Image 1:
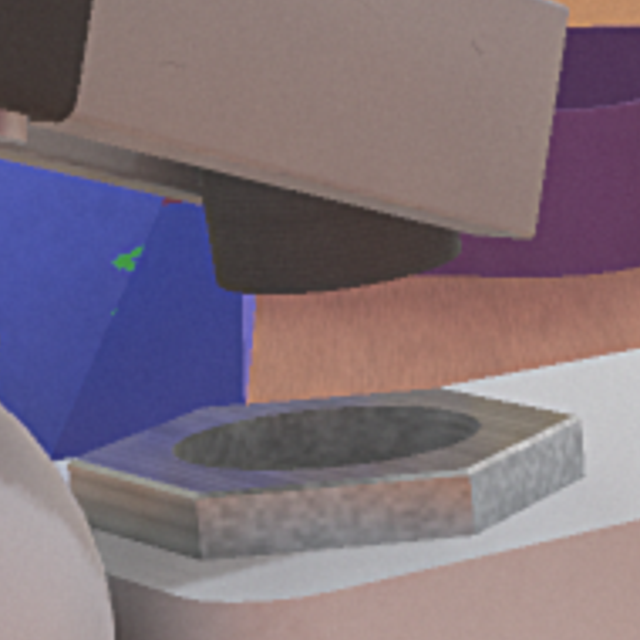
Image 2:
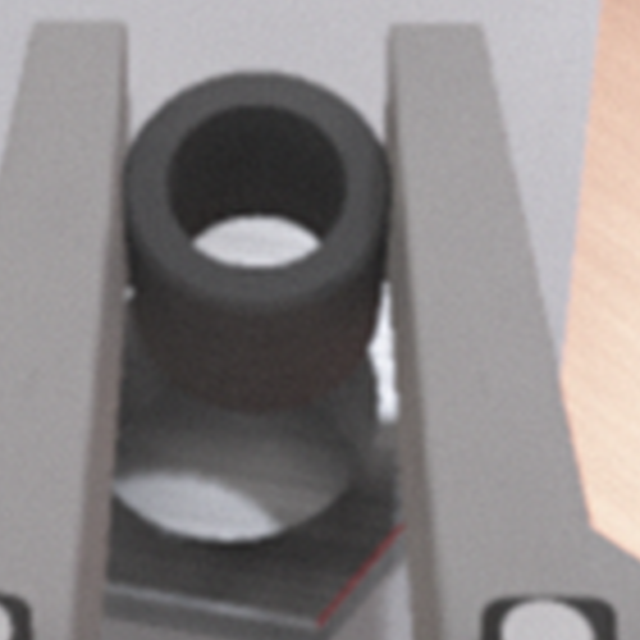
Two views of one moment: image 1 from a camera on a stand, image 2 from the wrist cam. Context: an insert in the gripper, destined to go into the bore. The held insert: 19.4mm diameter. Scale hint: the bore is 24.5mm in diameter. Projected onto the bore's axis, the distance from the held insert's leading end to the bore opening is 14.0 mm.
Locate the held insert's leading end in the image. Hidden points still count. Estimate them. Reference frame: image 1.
(339, 264)
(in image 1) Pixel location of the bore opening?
(327, 436)
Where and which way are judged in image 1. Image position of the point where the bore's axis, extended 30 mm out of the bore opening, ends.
(293, 62)
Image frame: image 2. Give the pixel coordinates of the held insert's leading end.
(256, 293)
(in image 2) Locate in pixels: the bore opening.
(229, 394)
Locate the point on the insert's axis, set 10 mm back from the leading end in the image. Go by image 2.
(256, 232)
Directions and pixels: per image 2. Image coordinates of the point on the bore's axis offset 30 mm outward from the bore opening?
(225, 186)
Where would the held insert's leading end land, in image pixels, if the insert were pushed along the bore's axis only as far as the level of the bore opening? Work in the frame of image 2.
(256, 384)
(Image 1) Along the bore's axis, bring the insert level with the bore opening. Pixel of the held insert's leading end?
(355, 437)
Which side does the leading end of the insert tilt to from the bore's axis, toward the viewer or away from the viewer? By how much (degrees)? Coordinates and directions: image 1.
away, 3°
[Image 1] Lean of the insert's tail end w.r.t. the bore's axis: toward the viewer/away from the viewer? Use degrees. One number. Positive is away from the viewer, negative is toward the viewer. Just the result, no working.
-3
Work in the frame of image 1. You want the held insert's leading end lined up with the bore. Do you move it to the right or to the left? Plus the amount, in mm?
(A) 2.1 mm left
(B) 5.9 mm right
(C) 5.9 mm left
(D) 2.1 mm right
A
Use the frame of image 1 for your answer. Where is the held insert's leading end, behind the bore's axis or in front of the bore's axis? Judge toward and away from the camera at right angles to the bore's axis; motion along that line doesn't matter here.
in front
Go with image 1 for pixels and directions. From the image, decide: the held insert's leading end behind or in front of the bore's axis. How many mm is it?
in front, 1.1 mm
